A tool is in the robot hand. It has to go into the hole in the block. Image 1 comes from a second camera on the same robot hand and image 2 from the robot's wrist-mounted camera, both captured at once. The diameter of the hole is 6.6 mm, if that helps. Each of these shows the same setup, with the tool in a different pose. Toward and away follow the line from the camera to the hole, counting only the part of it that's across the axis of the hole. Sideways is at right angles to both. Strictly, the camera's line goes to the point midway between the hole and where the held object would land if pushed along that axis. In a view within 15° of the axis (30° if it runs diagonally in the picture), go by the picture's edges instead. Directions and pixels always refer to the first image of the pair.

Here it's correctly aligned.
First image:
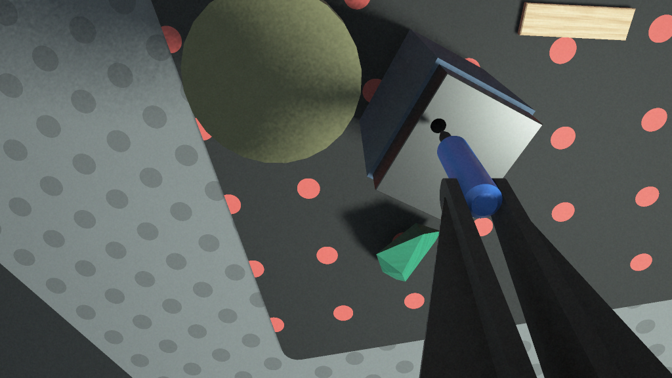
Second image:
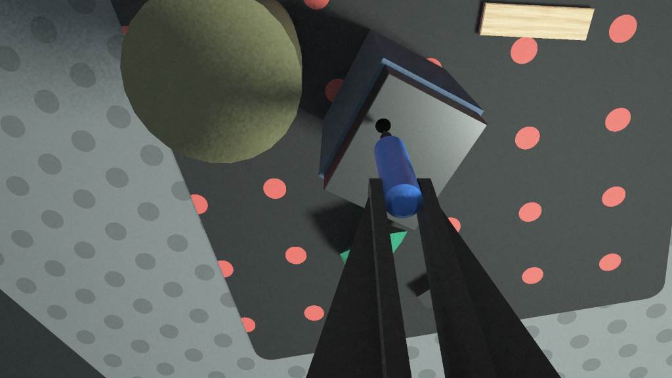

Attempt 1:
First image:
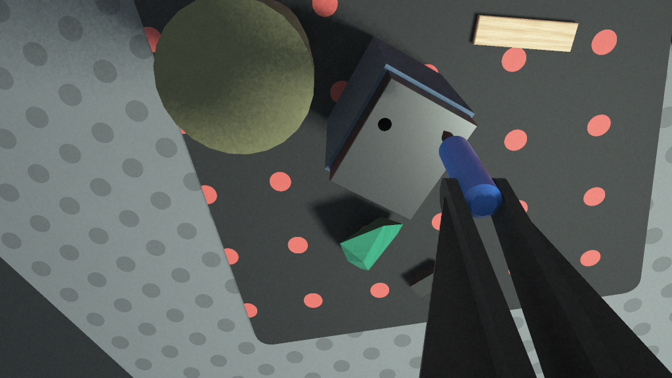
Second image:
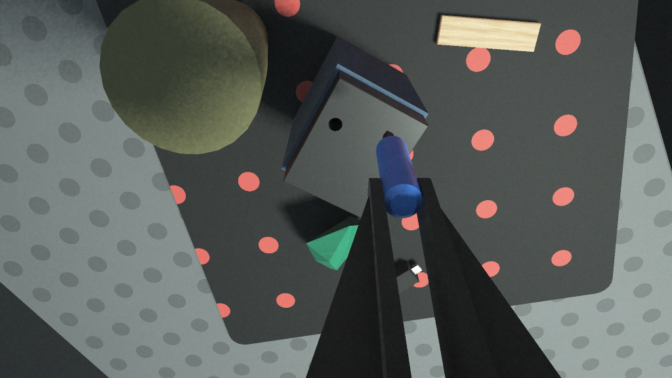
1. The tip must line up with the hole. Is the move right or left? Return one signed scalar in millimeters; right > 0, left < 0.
-22

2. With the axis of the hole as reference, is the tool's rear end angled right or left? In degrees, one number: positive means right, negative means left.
-1
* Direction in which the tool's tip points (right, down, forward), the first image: [0.02, -0.45, 0.89]

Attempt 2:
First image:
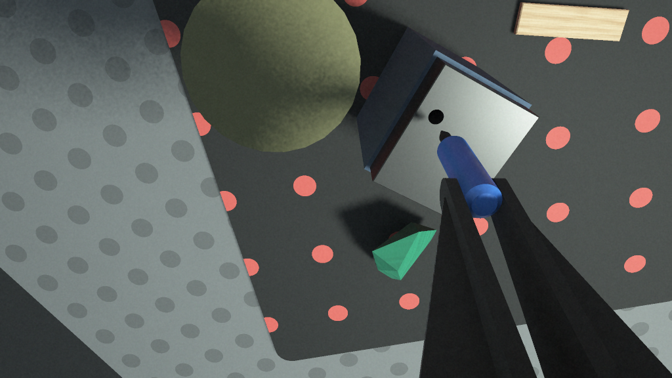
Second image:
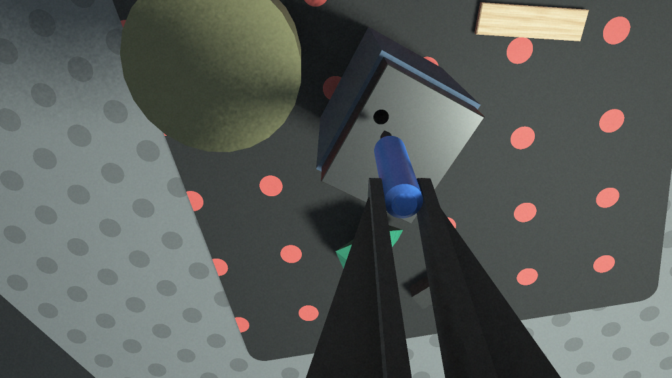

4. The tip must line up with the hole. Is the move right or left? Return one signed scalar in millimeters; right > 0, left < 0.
-1

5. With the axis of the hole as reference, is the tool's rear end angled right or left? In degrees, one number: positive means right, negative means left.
0

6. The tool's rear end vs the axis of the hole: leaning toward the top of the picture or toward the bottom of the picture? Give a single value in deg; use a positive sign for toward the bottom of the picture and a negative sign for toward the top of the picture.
+1

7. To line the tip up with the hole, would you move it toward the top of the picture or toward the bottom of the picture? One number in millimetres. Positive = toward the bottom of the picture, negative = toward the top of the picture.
-3
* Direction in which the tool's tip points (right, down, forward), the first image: [0.00, -0.45, 0.89]

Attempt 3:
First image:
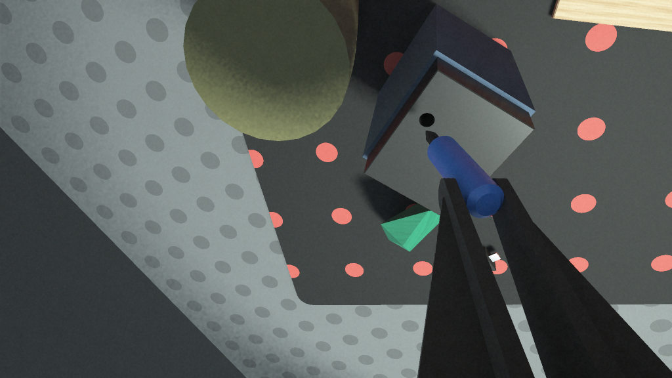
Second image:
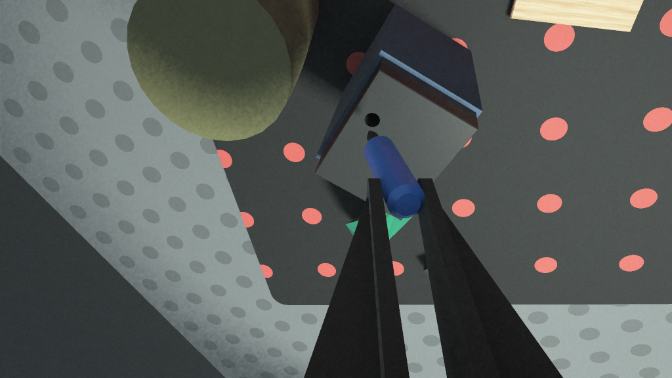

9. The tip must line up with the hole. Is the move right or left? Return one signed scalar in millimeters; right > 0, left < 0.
0

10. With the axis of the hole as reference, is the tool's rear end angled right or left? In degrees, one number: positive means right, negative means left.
+17

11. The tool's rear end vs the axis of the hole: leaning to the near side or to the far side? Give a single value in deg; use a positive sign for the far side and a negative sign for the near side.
-6

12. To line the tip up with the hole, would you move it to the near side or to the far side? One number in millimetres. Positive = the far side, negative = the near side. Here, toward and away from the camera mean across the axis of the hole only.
0
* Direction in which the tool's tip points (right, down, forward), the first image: [-0.12, -0.45, 0.88]
